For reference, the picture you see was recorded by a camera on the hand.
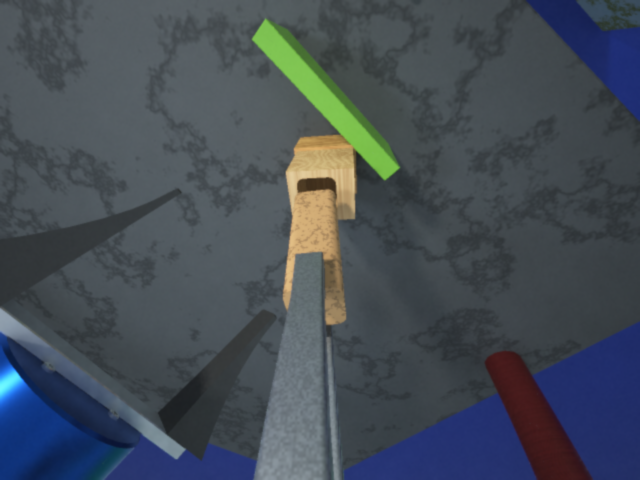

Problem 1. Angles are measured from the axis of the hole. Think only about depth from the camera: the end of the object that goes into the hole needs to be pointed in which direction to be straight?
Away from the camera
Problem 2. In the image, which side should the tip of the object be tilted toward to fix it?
Right
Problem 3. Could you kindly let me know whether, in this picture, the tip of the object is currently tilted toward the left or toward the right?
The tip is tilted toward the left.
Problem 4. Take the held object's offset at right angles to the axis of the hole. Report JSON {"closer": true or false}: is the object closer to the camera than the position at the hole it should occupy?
{"closer": false}
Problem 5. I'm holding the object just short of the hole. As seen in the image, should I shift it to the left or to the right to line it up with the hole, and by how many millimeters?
To the left, 1.3 mm
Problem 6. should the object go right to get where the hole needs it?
no
